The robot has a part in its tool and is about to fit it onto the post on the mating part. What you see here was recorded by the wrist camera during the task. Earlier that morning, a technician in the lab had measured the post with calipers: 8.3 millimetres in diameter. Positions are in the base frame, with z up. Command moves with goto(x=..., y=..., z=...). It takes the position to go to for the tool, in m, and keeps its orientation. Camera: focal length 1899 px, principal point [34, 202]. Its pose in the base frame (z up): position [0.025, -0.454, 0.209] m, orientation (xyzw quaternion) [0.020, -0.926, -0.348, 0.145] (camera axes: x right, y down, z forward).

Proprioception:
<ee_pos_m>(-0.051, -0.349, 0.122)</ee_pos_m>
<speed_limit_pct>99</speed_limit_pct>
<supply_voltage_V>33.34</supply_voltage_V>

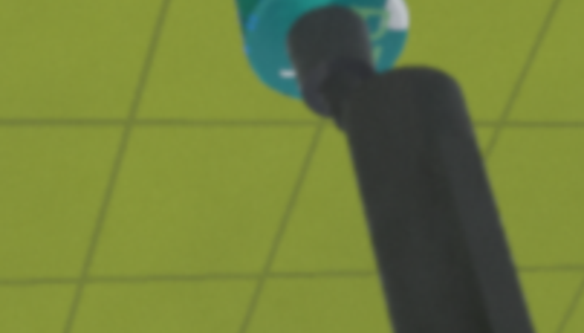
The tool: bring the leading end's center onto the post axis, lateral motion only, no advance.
goto(x=-0.047, y=-0.346, z=0.121)

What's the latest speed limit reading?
99%
